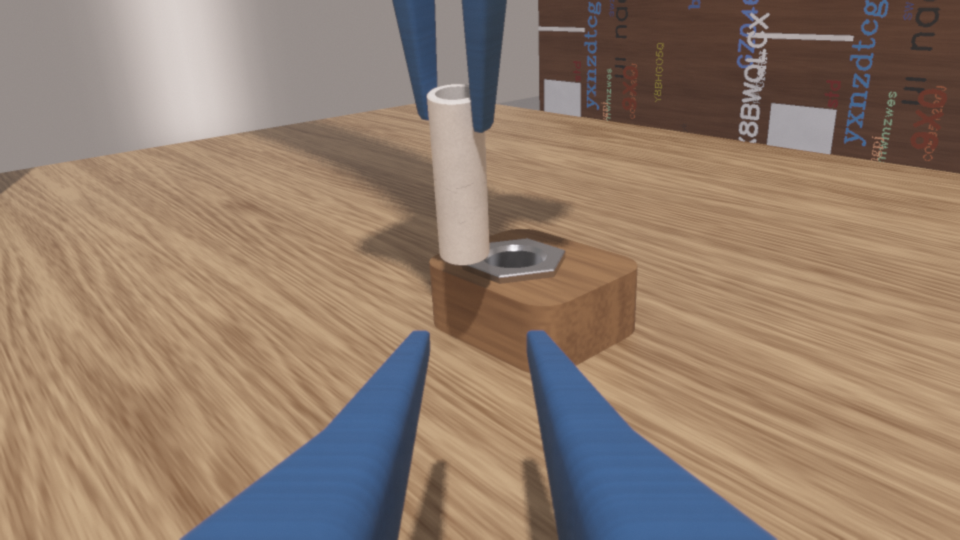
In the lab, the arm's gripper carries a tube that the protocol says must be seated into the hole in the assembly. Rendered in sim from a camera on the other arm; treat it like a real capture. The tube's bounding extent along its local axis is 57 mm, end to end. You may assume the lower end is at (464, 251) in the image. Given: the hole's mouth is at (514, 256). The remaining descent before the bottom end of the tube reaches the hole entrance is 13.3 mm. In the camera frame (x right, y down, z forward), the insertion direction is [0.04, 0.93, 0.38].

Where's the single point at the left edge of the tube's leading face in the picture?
(439, 252)
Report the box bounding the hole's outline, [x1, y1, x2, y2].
[486, 246, 542, 266]
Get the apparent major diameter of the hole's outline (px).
55 px
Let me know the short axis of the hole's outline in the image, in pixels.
20 px
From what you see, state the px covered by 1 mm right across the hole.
2.6
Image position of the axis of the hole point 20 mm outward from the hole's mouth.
(513, 207)
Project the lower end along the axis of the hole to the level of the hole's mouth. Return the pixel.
(466, 286)
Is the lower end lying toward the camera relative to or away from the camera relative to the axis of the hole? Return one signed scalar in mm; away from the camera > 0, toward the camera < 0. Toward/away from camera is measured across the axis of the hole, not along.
-28.1
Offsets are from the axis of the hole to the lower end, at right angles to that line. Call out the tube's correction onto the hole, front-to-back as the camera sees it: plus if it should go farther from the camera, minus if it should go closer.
+28.1 mm
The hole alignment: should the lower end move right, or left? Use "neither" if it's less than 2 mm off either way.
right
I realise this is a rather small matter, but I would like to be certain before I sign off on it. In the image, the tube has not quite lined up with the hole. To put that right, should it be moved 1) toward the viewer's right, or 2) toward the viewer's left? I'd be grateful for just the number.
1
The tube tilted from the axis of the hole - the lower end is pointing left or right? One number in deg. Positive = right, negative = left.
0
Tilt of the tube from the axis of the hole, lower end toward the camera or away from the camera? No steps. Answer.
away
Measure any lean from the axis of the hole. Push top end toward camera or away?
away
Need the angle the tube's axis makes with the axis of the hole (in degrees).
10°
